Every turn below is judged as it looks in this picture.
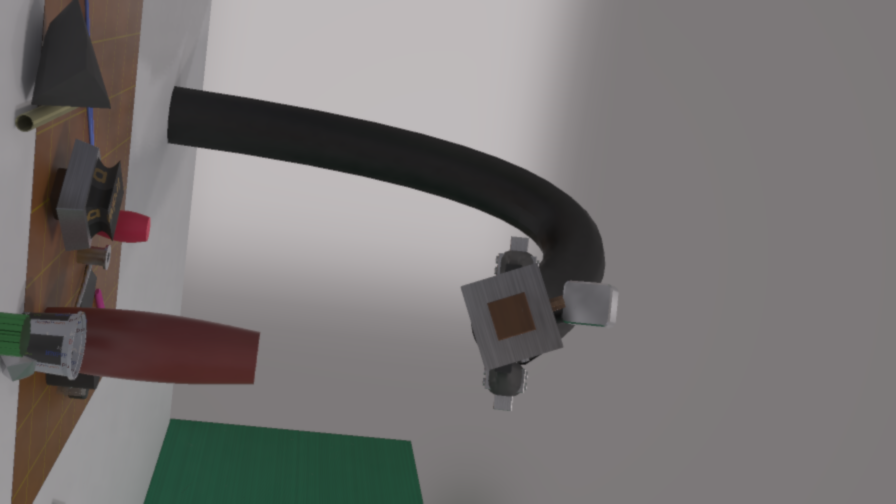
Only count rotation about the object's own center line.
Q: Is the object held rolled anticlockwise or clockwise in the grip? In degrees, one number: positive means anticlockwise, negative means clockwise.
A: +23

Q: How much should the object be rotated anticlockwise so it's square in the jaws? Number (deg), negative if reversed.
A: -23
